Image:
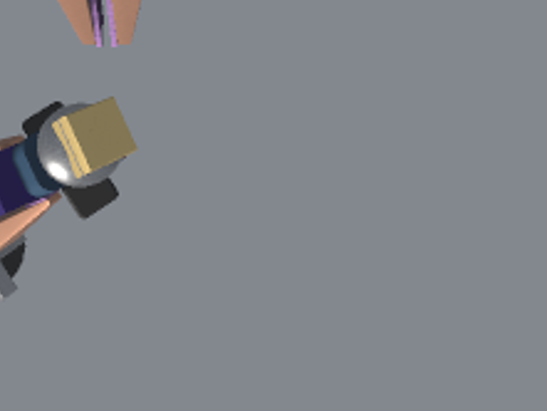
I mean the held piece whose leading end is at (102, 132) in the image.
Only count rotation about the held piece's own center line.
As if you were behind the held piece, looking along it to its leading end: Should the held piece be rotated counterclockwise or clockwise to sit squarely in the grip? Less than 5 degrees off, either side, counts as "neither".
Clockwise
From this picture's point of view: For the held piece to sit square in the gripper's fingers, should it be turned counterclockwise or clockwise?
Counterclockwise
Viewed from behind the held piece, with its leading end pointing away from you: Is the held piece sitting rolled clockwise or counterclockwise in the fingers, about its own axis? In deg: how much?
9 degrees counterclockwise
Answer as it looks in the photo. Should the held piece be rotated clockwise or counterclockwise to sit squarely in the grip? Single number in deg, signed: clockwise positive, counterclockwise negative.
-9
